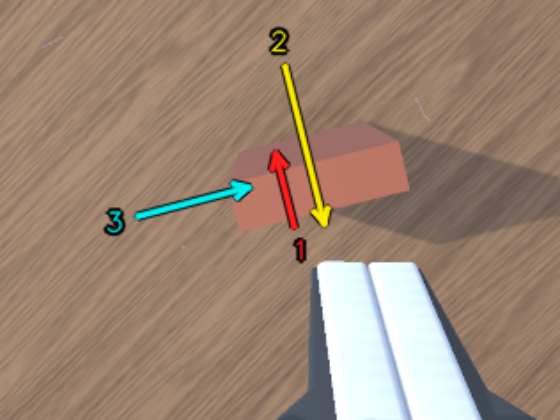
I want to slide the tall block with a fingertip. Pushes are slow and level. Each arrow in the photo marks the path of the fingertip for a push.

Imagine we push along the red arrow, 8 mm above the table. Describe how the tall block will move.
It slides, and turns clockwise by about 40° (seen from above).
